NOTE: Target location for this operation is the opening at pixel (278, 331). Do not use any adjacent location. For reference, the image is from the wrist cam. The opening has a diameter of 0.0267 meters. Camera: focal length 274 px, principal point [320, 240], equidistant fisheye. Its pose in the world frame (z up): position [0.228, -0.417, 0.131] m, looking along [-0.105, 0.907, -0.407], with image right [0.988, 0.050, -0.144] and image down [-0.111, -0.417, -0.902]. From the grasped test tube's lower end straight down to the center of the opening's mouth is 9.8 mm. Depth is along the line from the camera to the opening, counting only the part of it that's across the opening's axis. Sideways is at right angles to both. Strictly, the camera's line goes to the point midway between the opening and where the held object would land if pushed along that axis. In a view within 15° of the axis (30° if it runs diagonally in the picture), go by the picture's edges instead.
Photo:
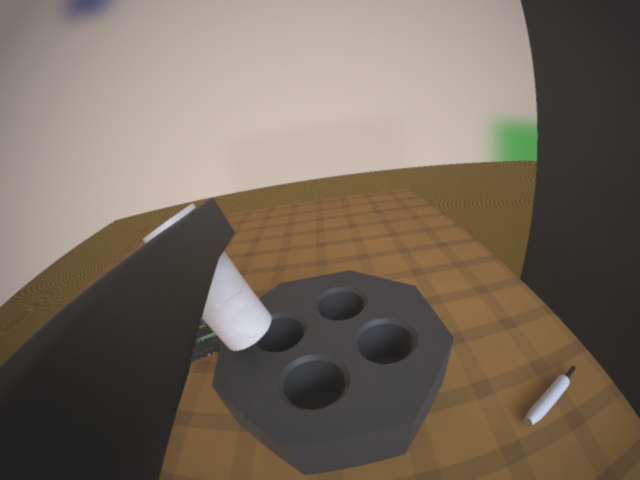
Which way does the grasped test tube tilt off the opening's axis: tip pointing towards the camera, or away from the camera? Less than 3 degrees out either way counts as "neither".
Towards
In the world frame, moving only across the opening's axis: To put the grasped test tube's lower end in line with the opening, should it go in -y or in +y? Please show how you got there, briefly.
Move right ≈ 13.5 mm, along [0.90, 0.43, 0.00]
Move away from the camera ≈ 4.9 mm, along [-0.43, 0.90, 0.00]
y: 13.5 × 0.43 + 4.9 × 0.9 = 10.2 mm
=> +y
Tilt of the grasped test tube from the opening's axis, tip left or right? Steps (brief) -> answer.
Tip at [249, 331]
50 mm back along its center line: [184, 246]
If it were straight, that would be at [216, 236]
The difference has a component of 35.5 px left
At about 2.38 px/mm, that's 35.5 / 2.38 = 14.9 mm
Its rear end leans asin(14.9 / 50) = 17° that way, so its tip points right
=> Right
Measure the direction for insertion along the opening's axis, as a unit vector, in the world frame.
[0.00, 0.00, -1.00]
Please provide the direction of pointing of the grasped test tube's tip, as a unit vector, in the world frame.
[0.33, 0.00, -0.94]
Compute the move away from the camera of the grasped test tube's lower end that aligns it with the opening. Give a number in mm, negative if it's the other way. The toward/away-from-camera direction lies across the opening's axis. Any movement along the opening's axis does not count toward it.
4.9
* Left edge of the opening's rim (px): [253, 339]
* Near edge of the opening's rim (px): [285, 347]
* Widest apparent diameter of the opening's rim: 51 px
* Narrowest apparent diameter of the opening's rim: 33 px
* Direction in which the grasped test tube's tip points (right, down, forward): [0.46, 0.81, 0.35]
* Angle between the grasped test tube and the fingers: 90 degrees
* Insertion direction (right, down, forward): [0.14, 0.90, 0.41]
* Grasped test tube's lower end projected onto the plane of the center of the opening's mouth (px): [255, 345]
